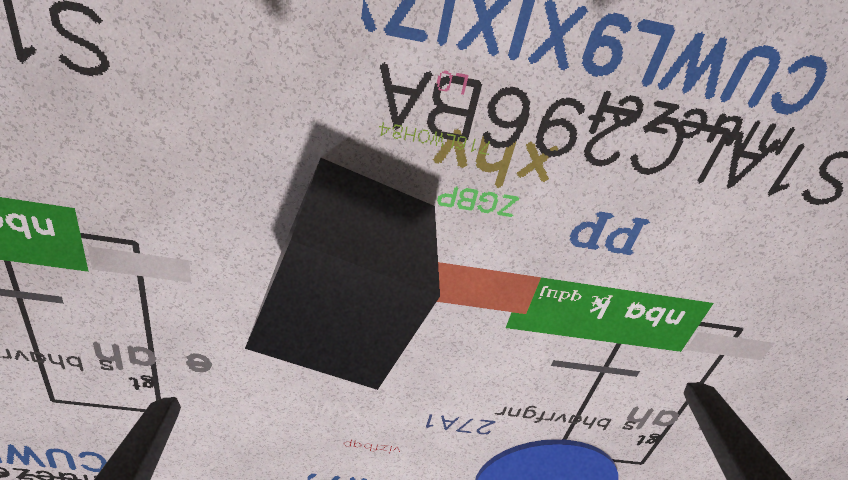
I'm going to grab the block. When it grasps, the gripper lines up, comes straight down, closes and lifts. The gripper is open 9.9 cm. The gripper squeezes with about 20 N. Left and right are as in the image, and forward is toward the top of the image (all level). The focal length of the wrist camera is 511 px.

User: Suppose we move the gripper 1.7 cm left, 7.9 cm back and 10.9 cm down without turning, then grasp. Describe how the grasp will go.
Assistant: It slips out as the fingers close.
